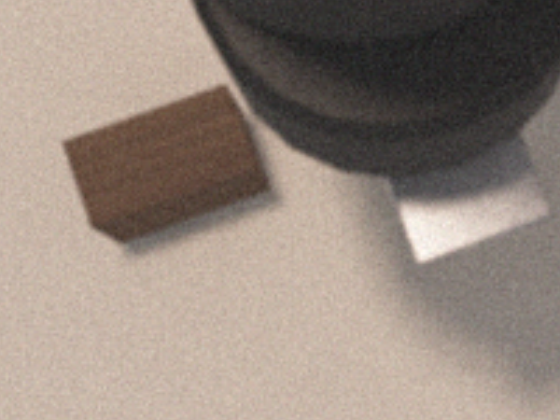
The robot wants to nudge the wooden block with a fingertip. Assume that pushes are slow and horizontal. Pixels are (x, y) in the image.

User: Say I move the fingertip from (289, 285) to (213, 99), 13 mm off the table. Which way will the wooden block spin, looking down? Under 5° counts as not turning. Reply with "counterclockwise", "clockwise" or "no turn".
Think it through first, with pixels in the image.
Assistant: In the image, it goes mostly up.
The center of mass is at (170, 166).
The push's line passes right of the center of mass.
Pushing up, right of the center of mass, turns it counterclockwise.
Answer: counterclockwise
